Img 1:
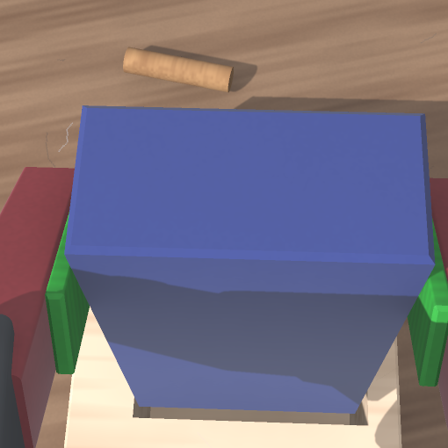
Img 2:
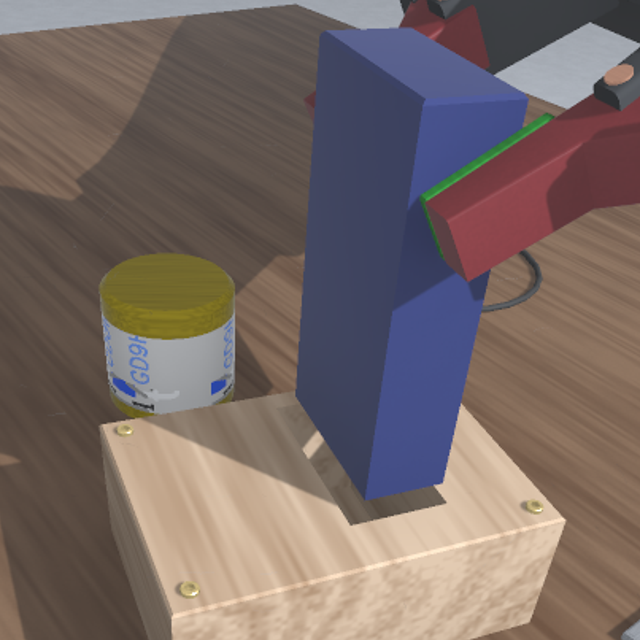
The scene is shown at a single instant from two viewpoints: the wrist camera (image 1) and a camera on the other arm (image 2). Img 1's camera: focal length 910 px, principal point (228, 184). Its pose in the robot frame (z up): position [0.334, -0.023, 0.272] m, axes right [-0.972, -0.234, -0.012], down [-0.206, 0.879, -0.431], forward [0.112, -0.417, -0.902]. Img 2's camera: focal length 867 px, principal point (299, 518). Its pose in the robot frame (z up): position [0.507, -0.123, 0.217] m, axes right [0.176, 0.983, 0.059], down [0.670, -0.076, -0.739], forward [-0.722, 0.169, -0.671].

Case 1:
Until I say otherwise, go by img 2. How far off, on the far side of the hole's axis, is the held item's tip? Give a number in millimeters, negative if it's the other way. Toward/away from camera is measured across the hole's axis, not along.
-0.1
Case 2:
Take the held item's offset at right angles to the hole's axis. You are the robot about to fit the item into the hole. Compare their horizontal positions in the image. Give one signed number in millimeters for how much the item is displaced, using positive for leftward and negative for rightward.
-1.5 mm
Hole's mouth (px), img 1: (251, 360)
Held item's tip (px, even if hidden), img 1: (247, 361)
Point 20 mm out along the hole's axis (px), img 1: (252, 333)
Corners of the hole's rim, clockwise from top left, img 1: (142, 300), (364, 307), (368, 425), (132, 417)
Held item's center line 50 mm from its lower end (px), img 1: (249, 278)
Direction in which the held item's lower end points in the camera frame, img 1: [0.02, 0.43, 0.90]
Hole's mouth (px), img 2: (357, 453)
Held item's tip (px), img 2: (364, 440)
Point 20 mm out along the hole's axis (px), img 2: (365, 385)
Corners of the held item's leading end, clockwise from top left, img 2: (299, 400), (363, 388), (437, 484), (366, 500)
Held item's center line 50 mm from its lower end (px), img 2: (391, 246)
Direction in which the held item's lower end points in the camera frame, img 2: [-0.06, 0.74, 0.67]
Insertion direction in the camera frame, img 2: [-0.06, 0.74, 0.67]
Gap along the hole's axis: 4.3 mm
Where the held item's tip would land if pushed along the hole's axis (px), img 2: (362, 453)
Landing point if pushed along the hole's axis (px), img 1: (247, 366)
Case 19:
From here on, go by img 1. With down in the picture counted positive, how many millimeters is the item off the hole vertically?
1.2 mm
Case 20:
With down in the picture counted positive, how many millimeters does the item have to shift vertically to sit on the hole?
-1.2 mm
